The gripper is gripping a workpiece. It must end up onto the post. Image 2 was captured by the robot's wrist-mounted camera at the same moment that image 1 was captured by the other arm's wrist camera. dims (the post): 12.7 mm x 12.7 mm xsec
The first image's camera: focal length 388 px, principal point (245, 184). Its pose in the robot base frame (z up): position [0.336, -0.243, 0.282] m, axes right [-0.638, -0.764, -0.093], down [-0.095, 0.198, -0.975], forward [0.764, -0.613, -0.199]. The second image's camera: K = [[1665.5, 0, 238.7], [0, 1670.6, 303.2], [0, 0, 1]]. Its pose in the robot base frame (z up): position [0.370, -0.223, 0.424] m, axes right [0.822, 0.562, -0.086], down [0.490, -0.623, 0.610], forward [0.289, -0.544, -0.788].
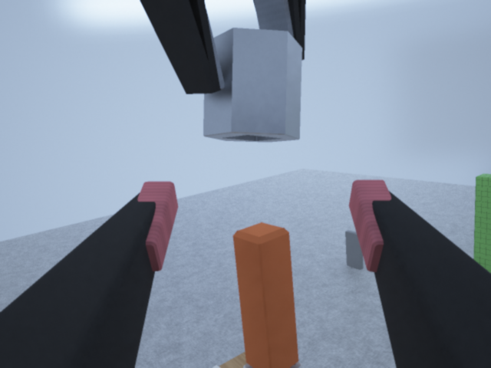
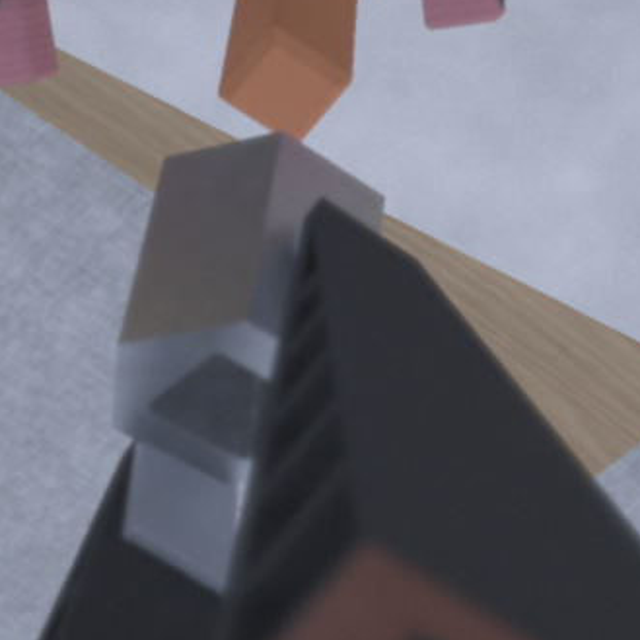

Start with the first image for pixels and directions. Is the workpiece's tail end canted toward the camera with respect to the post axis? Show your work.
If it were straight, the workpiece would be seen about 85° from end-on
It's seen about 95° from end-on
Its tail end leans 95 - 85 = 10° away from the camera, so its leading end points toward the camera
Answer: no
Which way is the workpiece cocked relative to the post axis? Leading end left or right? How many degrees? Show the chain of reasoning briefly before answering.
Leading end at (252, 138)
20 mm back along its center line: (253, 68)
If it were straight, that would be at (245, 66)
The difference has a component of 8.0 px right
At about 3.54 px/mm, that's 8.0 / 3.54 = 2.3 mm
Its tail end leans asin(2.3 / 20) = 7° that way, so its leading end points left
Answer: left, 7 deg
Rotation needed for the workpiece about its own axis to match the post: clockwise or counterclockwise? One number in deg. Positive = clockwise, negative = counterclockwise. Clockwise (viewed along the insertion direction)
-3
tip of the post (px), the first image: (260, 229)
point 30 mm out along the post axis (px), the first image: (251, 129)
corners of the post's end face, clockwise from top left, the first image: (236, 230), (261, 221), (285, 227), (259, 237)
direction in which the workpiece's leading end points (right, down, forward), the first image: [-0.02, 1.00, 0.02]
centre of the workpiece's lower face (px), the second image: (267, 218)
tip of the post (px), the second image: (283, 93)
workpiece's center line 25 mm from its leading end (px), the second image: (234, 395)
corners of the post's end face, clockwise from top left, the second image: (273, 40), (343, 86), (293, 143), (225, 100)
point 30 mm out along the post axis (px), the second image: (266, 232)
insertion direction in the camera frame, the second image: [0.09, -0.61, 0.79]
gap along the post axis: 27.6 mm
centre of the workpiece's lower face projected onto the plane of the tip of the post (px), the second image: (283, 92)
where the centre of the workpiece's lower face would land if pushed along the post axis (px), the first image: (260, 229)
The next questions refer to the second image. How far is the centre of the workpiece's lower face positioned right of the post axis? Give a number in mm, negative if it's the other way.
0.0
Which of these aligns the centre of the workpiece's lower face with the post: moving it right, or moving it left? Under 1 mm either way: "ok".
ok
